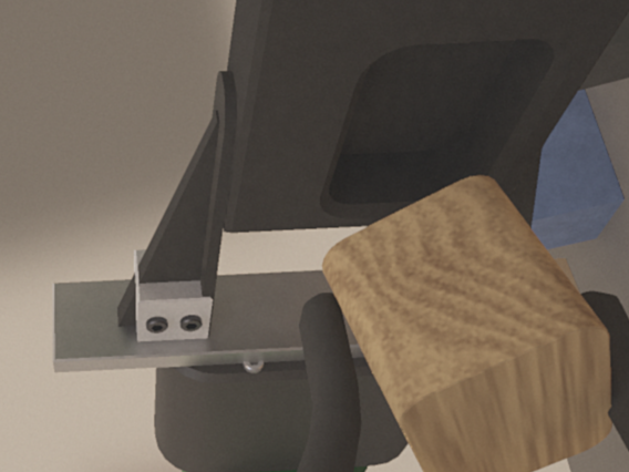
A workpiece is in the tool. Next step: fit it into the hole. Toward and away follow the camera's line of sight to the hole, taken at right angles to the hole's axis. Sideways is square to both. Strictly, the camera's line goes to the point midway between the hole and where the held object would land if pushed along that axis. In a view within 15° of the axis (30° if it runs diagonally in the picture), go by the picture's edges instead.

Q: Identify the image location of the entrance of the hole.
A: [433, 140]

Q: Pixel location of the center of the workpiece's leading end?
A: [423, 278]

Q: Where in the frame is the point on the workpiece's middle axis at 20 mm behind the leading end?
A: [479, 371]

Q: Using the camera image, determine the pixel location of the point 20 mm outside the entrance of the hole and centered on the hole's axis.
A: [459, 235]

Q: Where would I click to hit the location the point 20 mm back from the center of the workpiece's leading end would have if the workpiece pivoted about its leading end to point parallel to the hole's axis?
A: [451, 386]

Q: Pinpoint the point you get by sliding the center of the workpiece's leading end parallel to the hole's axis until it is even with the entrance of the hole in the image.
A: [395, 166]

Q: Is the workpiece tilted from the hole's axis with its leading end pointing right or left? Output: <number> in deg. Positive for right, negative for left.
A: -13

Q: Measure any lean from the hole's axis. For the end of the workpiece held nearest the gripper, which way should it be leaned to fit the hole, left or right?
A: left

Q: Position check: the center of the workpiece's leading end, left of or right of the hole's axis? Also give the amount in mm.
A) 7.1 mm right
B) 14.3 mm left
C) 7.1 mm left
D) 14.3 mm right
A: C

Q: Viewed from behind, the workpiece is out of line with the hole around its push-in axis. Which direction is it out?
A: Counterclockwise

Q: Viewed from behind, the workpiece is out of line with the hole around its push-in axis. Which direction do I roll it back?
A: Clockwise

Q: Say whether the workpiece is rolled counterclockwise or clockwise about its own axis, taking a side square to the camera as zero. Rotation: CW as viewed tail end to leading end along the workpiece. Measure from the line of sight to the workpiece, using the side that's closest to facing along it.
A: Clockwise

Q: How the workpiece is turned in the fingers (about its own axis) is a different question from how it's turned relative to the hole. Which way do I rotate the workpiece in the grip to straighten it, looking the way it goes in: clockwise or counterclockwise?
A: clockwise

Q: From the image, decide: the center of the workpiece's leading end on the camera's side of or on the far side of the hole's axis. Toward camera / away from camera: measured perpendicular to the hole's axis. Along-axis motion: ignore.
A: Far side

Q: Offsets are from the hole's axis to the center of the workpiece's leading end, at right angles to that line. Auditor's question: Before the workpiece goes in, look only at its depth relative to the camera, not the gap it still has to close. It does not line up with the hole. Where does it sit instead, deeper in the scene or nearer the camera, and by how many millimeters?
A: Deeper in the scene, 4.1 mm

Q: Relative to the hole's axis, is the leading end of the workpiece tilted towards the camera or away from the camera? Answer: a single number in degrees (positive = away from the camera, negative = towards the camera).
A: 6

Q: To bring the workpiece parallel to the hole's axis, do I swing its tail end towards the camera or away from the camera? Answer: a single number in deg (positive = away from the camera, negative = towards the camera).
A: 6
